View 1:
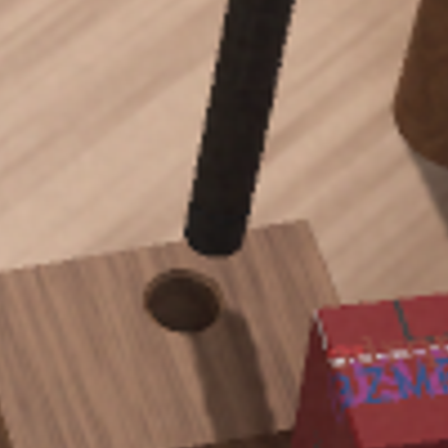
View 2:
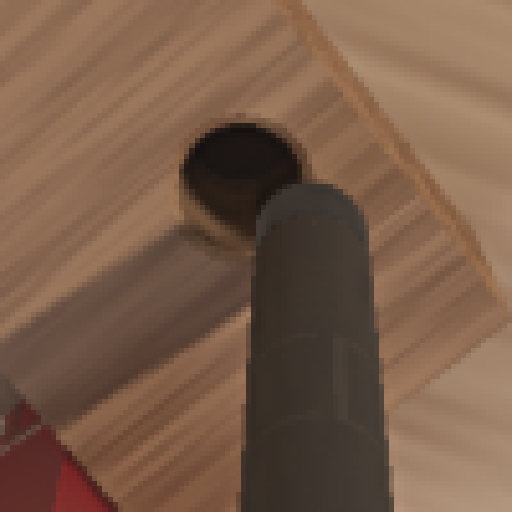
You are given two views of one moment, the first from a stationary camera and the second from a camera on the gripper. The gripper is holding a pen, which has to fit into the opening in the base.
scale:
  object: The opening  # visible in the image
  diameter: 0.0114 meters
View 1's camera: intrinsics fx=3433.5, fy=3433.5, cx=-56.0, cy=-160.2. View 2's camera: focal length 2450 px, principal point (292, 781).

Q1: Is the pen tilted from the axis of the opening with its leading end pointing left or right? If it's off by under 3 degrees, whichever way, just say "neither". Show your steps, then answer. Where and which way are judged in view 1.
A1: Leading end at (213, 237)
50 mm back along its center line: (254, 35)
If it were straight, that would be at (241, 22)
The difference has a component of 14.0 px right
At about 6.78 px/mm, that's 14.0 / 6.78 = 2.1 mm
Its rear end leans asin(2.1 / 50) = 2° that way, so its leading end points left
Answer: neither
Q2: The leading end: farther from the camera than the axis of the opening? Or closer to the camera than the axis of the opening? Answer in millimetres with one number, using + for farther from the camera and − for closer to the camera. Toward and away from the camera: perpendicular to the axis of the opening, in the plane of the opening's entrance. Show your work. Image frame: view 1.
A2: Leading end at (213, 237), opening at (184, 301)
Gap along the axis ≈ 10.5 mm
Pushed straight in, it lands at (208, 279)
Its miss has a component of 25.4 px farther from the camera
Scale that way ≈ 4.9 px/mm
Offset = 25.4 / 4.9 = 5.2 mm
Answer: 5.2
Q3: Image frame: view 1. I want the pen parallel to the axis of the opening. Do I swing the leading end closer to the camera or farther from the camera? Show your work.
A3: Leading end at (213, 237)
50 mm back along its center line: (254, 35)
If it were straight, that would be at (241, 22)
The difference has a component of 10.0 px closer to the camera
At about 4.92 px/mm, that's 10.0 / 4.92 = 2.0 mm
Its rear end leans asin(2.0 / 50) = 2° that way, so its leading end points farther from the camera
Answer: Closer
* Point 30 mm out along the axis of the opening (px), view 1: (199, 179)
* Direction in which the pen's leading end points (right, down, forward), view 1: [-0.06, 0.68, 0.73]
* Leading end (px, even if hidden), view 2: (311, 235)
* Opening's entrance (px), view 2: (241, 189)
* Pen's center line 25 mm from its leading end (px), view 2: (312, 322)
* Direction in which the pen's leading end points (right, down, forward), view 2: [0.00, -0.46, 0.89]
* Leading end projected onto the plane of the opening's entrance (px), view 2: (307, 209)
